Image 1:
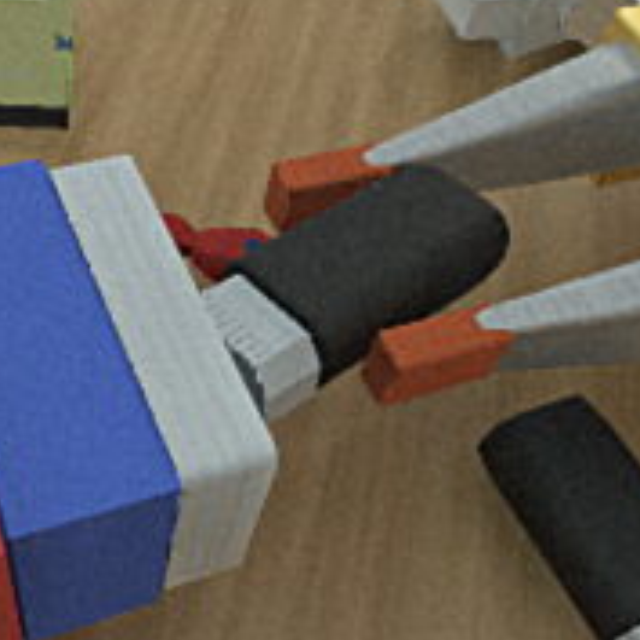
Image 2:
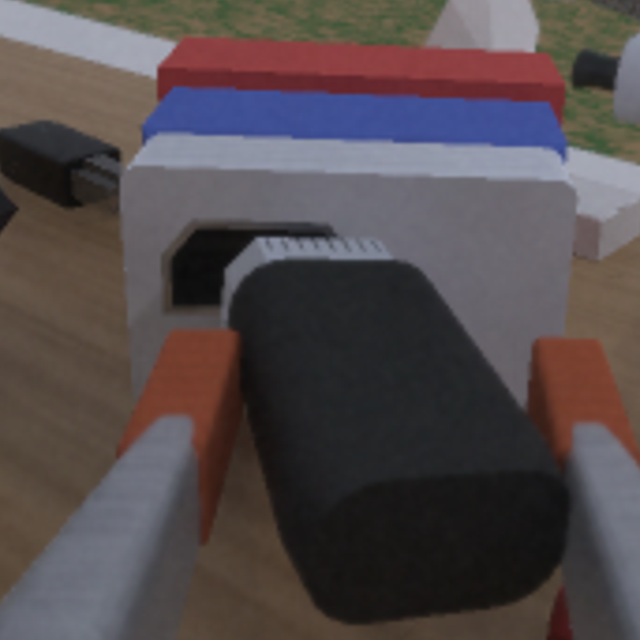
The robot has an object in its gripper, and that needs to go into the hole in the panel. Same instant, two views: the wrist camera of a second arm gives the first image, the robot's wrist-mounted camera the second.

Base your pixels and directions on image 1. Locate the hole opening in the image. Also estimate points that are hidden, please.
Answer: [214, 405]
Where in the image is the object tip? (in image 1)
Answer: [216, 358]
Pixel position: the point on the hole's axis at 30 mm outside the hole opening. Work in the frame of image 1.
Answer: [400, 353]
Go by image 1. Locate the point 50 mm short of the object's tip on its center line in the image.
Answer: [453, 218]
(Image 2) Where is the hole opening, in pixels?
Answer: [260, 269]
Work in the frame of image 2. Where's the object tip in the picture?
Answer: [314, 276]
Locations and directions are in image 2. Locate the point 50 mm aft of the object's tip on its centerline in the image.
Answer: [445, 545]
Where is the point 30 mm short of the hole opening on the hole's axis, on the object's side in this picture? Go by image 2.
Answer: [218, 405]
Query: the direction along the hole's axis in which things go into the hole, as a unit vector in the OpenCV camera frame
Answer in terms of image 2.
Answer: [-0.06, -0.34, 0.94]
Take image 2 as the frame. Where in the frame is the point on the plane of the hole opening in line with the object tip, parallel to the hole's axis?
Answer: [316, 265]
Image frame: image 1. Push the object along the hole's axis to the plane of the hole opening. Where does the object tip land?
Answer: [196, 363]
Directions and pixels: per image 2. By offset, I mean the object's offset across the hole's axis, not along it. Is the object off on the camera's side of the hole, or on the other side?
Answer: the camera's side
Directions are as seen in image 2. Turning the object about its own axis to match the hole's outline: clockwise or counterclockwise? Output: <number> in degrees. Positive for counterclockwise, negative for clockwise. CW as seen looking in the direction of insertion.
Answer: +7
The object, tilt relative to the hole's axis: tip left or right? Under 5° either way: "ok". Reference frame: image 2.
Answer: left
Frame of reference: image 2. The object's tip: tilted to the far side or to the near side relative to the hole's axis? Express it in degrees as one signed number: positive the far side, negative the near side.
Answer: +5
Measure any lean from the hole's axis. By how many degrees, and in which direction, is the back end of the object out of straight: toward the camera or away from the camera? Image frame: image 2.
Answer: 5°, toward the camera
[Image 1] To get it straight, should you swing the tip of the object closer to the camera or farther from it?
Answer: farther
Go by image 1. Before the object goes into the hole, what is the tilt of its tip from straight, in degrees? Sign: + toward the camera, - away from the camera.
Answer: +8°
